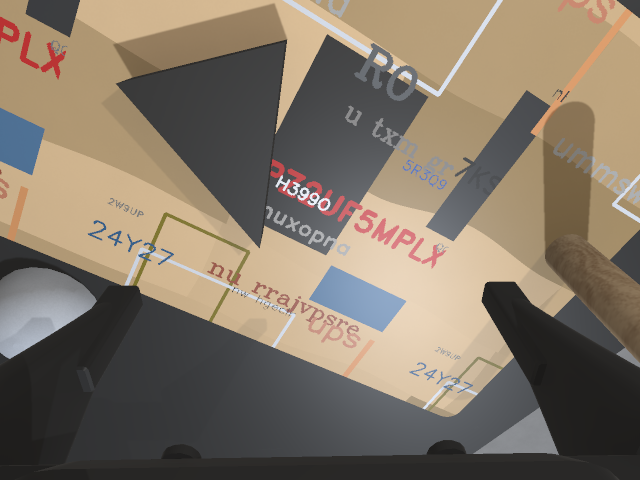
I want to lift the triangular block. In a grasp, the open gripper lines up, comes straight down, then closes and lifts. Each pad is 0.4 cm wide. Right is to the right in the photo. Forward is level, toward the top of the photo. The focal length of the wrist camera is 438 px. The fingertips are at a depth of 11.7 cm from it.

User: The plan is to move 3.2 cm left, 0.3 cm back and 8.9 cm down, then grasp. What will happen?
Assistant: The fingers miss it, and close on air.

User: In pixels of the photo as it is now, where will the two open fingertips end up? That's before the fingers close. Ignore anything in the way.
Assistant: (138, 188) and (341, 187)

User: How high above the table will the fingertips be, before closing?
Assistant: 2.6 cm
